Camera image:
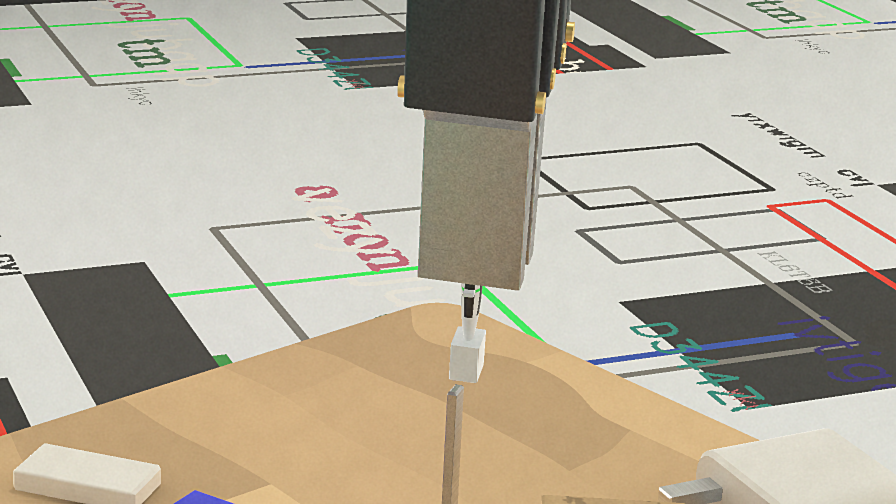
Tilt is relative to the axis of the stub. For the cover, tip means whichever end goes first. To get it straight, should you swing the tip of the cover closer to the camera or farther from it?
closer
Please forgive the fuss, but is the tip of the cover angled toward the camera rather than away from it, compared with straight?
No
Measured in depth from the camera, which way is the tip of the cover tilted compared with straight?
Away from the camera
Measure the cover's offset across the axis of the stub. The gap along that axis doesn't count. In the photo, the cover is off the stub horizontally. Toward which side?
The right side
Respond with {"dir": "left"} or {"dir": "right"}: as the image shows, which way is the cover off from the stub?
{"dir": "right"}
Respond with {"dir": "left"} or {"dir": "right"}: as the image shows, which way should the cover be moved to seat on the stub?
{"dir": "left"}
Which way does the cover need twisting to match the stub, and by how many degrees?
Clockwise, 9°
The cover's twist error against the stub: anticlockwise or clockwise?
The twist error is anticlockwise.
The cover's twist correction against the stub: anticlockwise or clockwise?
The twist correction is clockwise.
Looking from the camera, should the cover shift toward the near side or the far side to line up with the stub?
Near side
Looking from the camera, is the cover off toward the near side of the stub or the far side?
Far side
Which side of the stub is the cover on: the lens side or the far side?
the far side
